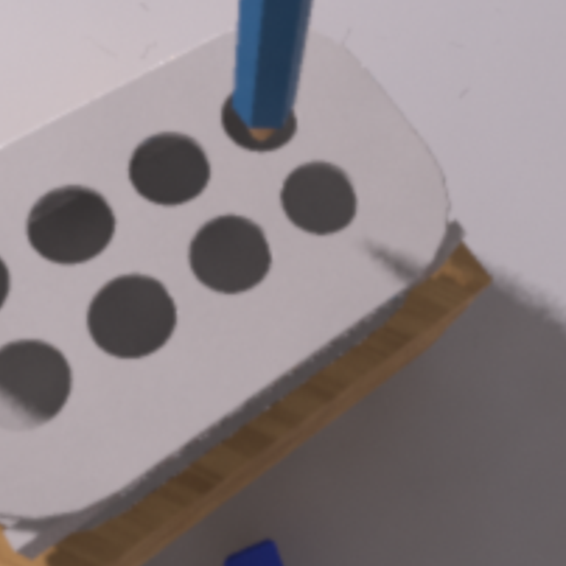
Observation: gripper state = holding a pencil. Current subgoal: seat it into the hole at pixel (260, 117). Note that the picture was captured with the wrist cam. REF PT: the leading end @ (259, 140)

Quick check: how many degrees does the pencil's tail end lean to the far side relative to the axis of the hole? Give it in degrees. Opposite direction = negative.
+1
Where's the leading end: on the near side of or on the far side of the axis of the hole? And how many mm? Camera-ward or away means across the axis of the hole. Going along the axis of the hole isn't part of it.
Near side, 9.9 mm
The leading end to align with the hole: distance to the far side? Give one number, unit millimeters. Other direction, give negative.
+9.9
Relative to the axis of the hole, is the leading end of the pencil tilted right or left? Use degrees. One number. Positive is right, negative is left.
+2
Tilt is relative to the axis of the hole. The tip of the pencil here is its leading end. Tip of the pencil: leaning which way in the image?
Right
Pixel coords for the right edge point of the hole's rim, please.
(298, 124)
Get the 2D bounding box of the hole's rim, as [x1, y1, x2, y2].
[220, 83, 298, 152]
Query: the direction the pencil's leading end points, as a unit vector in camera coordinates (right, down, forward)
[-0.18, 0.46, 0.87]
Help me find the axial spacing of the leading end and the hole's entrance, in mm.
11.8 mm
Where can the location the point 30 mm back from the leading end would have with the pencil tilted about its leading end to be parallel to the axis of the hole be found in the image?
(280, 34)
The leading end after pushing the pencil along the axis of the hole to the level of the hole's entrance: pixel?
(253, 172)
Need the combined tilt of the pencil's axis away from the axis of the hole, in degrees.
2°
